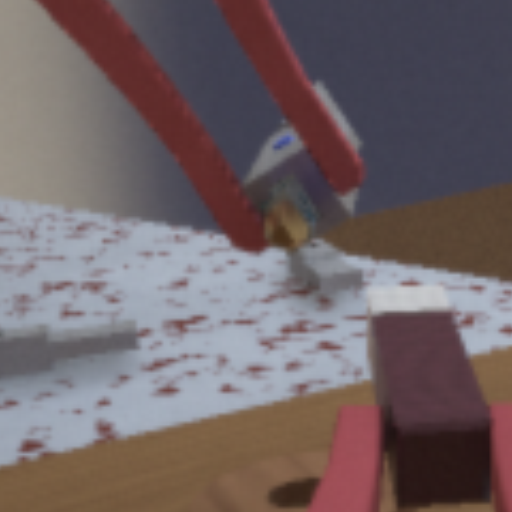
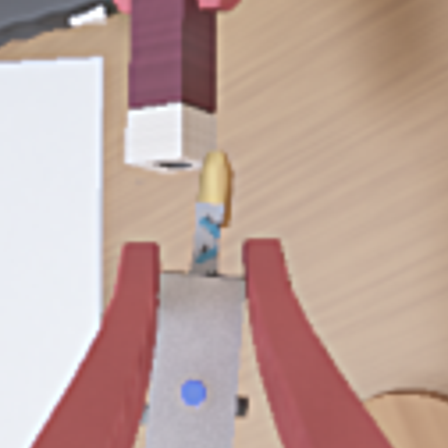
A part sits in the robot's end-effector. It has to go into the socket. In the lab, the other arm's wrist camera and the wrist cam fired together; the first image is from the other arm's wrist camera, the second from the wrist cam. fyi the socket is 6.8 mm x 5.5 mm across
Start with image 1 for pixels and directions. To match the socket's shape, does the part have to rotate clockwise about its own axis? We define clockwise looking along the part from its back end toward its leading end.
No
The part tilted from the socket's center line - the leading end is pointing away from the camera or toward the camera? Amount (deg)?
Toward, 4°
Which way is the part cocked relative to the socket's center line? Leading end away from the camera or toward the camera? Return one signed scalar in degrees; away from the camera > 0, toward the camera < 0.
-4
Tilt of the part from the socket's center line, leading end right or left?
Left
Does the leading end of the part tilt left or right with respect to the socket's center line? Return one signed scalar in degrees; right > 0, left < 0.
-7
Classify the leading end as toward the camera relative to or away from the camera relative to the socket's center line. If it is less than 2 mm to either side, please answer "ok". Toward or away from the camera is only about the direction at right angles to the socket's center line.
Toward
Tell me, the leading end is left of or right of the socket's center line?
Left
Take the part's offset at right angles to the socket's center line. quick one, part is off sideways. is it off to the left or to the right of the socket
to the left
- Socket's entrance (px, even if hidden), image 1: (404, 321)
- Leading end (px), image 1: (283, 236)
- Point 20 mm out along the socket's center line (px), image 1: (389, 268)
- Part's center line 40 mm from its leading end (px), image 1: (310, 165)
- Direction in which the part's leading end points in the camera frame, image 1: [0.00, 0.28, -0.96]
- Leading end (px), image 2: (214, 151)
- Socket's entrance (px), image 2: (171, 165)
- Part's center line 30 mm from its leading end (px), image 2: (195, 369)
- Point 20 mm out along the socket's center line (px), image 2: (170, 292)
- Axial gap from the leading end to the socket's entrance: 0.0015 m
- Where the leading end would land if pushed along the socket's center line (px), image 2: (214, 141)
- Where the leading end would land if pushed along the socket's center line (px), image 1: (283, 240)
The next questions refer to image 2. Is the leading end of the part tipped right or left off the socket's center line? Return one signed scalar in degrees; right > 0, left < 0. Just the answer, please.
+5
